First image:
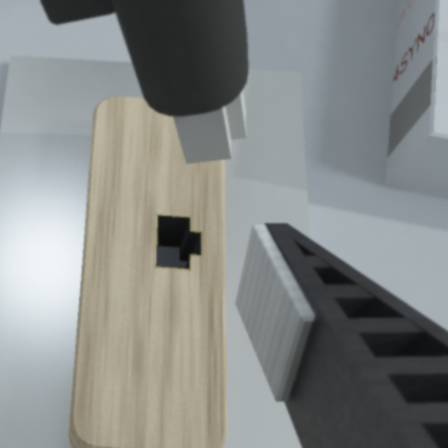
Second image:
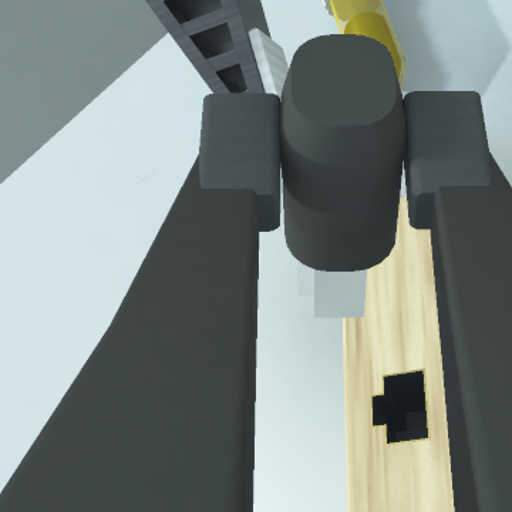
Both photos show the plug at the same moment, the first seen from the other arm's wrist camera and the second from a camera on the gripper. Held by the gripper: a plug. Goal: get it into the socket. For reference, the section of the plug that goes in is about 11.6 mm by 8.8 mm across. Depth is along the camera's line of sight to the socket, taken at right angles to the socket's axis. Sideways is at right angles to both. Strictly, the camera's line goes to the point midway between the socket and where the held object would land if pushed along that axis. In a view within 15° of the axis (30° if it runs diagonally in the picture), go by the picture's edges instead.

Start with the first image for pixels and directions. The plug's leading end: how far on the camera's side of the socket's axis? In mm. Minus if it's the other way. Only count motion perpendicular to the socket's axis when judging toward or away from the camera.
+0.5
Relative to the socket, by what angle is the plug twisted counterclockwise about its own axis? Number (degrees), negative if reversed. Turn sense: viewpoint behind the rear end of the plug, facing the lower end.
+1
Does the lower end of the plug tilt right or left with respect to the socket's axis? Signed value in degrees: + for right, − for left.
+18
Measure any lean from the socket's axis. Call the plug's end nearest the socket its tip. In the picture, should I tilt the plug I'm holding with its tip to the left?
Yes
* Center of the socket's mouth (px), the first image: (173, 241)
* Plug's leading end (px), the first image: (208, 129)
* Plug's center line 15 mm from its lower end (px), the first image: (194, 65)
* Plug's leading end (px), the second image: (338, 281)
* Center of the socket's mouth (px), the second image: (405, 406)
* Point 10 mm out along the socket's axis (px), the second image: (389, 379)
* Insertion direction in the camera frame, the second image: [0.32, 0.62, 0.72]
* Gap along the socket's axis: 39.6 mm
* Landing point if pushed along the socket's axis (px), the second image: (410, 404)
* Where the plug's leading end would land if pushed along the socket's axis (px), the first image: (169, 242)
